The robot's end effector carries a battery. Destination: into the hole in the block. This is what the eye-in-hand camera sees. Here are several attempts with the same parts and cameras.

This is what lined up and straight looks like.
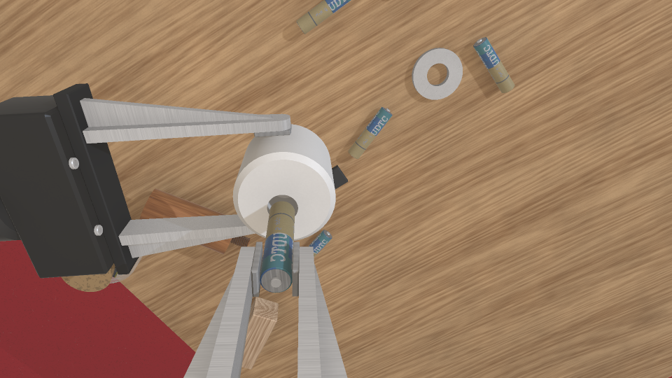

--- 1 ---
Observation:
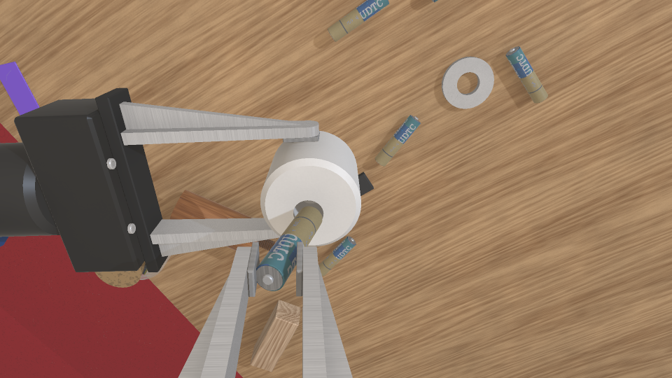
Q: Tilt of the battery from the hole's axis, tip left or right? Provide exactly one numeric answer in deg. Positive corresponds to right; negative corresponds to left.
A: 15
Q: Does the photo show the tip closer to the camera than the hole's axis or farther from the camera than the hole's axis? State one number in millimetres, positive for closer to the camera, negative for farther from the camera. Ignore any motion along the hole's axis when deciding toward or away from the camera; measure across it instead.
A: 1.1
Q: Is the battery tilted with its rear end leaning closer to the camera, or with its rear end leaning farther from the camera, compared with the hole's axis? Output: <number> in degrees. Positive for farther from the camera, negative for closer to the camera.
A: -1
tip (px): [310, 217]
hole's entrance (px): [308, 213]
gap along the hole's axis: 4.4 mm
